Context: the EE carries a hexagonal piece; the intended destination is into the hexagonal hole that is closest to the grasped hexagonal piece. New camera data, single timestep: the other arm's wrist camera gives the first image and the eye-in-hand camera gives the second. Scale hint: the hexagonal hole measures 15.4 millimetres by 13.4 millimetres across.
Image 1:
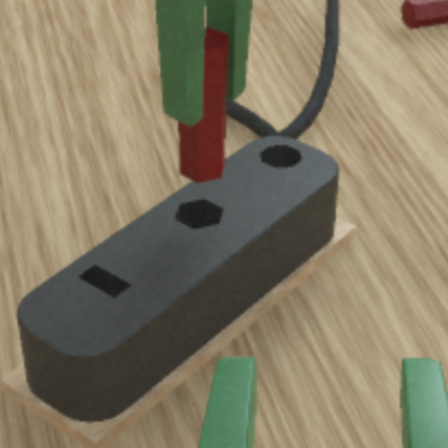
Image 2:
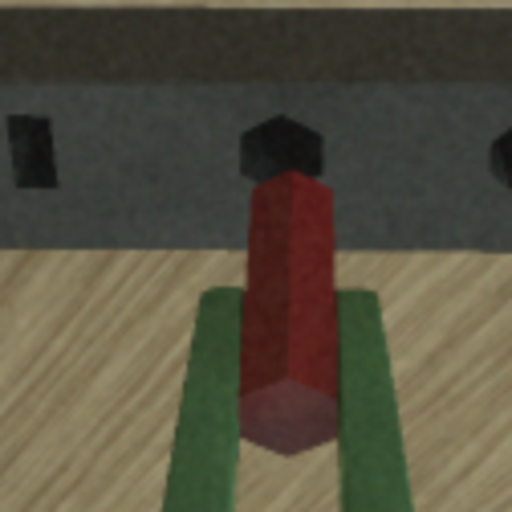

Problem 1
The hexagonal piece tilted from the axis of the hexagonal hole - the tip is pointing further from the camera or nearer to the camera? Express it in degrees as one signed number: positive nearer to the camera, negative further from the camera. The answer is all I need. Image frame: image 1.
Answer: -1

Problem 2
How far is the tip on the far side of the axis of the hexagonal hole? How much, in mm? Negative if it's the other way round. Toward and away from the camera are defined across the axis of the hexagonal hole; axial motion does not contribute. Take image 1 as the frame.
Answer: 1.7

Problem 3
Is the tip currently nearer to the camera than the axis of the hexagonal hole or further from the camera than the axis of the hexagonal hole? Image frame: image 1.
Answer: Further
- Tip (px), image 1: (202, 169)
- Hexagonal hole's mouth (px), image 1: (199, 213)
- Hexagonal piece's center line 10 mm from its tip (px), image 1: (202, 139)
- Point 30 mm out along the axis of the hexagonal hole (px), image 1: (198, 126)
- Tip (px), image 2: (292, 207)
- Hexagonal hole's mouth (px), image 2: (281, 154)
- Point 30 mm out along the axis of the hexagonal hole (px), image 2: (278, 275)
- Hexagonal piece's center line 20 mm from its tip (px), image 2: (290, 297)
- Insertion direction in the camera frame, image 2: [0.01, -0.58, 0.81]
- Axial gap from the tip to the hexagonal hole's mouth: 14.6 mm
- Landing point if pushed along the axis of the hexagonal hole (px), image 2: (292, 152)
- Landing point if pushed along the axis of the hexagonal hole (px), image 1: (202, 210)

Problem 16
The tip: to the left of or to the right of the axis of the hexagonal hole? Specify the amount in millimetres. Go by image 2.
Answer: 1.8 mm right

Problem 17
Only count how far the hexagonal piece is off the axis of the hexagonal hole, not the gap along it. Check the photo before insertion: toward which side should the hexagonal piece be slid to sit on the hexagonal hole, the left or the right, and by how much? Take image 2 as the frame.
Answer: The left, 1.8 mm

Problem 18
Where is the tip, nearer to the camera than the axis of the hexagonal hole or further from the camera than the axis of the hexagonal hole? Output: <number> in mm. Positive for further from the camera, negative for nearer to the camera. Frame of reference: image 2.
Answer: -0.4
